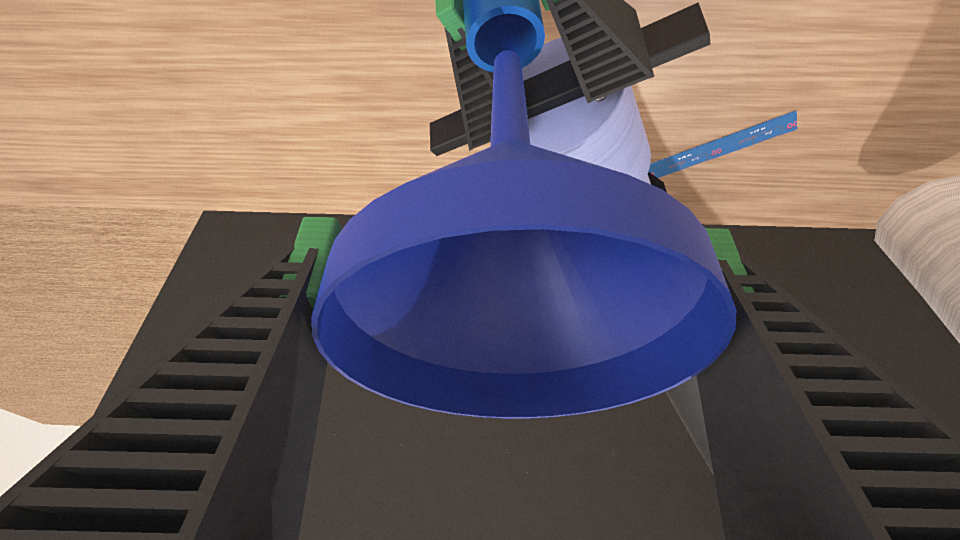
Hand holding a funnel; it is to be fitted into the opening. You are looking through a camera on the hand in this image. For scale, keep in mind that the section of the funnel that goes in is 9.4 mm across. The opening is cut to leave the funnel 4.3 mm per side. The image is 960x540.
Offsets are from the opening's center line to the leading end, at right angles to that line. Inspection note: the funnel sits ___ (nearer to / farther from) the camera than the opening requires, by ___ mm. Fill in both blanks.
Nearer to, 1.8 mm
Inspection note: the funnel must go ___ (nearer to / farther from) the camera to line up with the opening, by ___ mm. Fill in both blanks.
Farther from, 1.8 mm
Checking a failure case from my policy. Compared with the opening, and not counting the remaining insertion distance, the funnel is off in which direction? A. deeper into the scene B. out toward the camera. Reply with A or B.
B
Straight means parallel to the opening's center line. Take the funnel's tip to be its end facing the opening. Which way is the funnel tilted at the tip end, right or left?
Right
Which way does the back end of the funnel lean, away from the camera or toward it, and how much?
Toward the camera, 14 degrees.
